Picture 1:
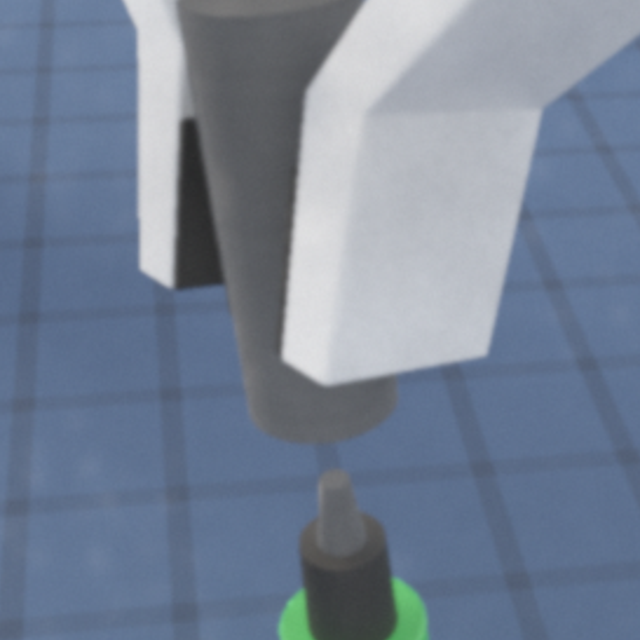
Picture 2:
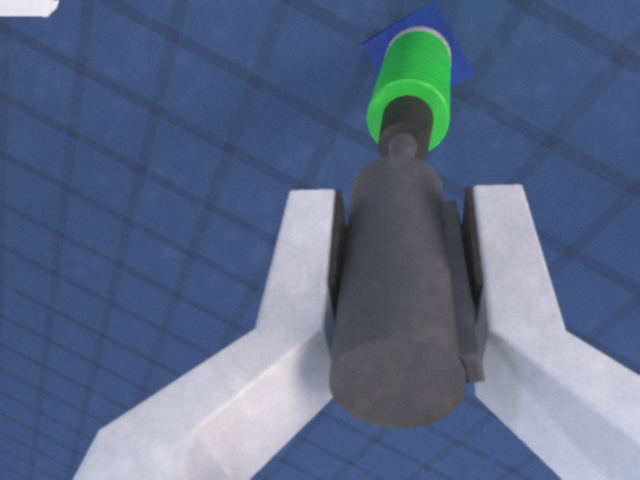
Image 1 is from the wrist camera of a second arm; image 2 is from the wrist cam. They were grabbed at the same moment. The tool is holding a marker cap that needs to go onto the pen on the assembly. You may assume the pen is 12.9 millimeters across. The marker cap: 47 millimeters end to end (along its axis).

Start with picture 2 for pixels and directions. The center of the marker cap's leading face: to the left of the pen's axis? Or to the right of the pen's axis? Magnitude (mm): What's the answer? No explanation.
0.4 mm right

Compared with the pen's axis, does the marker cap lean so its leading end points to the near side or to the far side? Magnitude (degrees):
2.2 deg to the near side

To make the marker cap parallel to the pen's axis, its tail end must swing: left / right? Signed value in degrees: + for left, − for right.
4.9

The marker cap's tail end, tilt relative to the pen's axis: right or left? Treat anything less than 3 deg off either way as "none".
Right
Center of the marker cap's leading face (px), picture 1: [323, 403]
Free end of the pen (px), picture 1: [334, 479]
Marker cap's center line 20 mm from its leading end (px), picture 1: [304, 249]
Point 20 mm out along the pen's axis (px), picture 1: [317, 347]
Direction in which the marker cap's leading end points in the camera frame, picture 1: [0.09, 0.79, 0.60]
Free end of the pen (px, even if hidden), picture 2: [399, 167]
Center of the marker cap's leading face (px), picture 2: [396, 194]
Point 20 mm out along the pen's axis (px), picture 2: [391, 216]
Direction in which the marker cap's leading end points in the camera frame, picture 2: [0.10, -0.60, 0.80]
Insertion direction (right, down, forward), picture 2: [0.18, -0.55, 0.81]
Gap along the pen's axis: 11.6 mm
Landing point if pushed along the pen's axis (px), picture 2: [401, 167]
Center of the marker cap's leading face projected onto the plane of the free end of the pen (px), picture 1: [333, 477]
